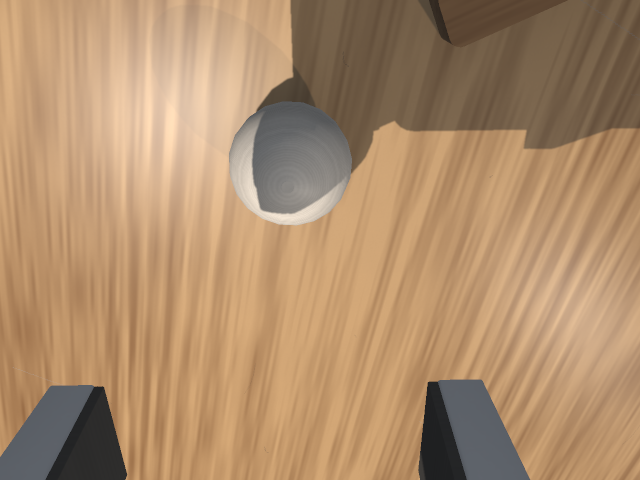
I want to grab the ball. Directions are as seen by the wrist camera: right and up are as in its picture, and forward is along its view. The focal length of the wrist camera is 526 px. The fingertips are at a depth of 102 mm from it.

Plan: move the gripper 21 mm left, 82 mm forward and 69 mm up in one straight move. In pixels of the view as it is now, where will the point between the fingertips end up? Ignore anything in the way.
[231, 147]

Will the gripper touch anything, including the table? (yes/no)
yes
